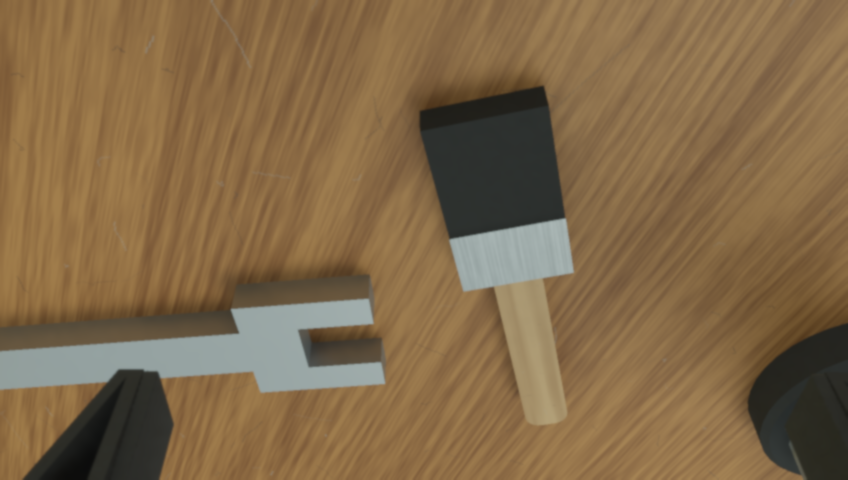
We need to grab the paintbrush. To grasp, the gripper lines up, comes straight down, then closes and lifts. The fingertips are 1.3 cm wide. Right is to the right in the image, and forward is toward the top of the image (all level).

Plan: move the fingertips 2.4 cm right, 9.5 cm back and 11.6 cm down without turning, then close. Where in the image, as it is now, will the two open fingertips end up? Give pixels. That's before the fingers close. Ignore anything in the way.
(374, 299) and (660, 300)

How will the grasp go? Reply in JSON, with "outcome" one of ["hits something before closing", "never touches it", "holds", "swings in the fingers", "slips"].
{"outcome": "never touches it"}

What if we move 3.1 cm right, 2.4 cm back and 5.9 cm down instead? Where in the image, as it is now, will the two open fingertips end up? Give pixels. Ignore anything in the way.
(384, 256) and (806, 259)

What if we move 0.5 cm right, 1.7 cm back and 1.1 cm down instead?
(230, 406) and (772, 408)
